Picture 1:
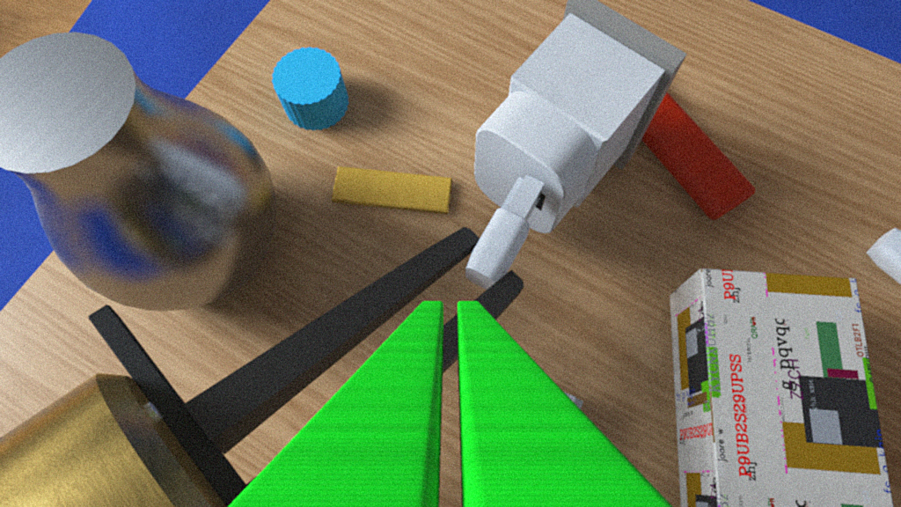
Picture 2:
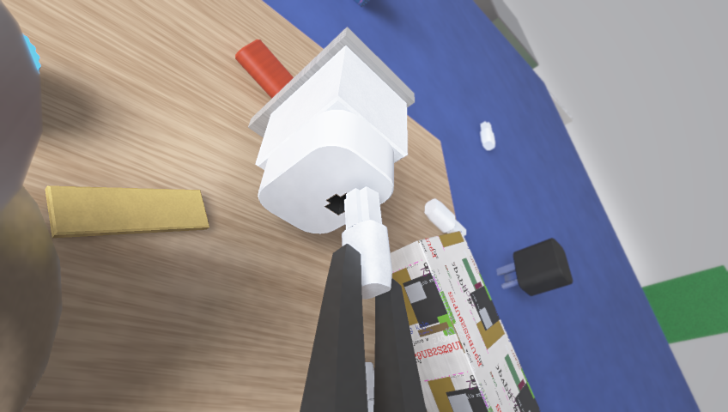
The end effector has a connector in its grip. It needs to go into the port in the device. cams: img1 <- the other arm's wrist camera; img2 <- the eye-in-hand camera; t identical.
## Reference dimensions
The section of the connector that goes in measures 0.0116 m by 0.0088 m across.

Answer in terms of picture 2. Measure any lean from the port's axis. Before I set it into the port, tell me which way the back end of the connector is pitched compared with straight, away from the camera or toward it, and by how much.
Away from the camera by 6°
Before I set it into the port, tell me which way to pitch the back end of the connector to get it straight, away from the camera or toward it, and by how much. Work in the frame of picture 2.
Toward the camera by 6°
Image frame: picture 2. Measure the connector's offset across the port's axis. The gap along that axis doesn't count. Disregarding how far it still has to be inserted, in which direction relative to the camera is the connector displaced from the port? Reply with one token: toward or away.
toward
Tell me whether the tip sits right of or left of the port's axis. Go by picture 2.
right
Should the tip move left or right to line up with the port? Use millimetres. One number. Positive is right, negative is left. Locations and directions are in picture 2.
-7
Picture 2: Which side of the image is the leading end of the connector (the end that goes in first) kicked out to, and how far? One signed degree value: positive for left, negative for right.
8°
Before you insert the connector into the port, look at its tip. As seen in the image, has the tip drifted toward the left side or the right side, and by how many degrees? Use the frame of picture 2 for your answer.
The left side, 8 degrees
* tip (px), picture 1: (533, 186)
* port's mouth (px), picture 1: (534, 197)
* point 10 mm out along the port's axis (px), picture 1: (517, 217)
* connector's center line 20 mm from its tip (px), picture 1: (505, 234)
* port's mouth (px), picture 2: (342, 204)
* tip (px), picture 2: (361, 195)
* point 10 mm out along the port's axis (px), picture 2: (339, 224)
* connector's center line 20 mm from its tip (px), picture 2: (365, 243)
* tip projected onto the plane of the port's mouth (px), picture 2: (361, 191)
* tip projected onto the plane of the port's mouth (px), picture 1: (537, 181)
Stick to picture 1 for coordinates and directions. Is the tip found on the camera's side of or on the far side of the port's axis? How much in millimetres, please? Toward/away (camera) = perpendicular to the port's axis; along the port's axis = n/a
11 mm to the camera's side
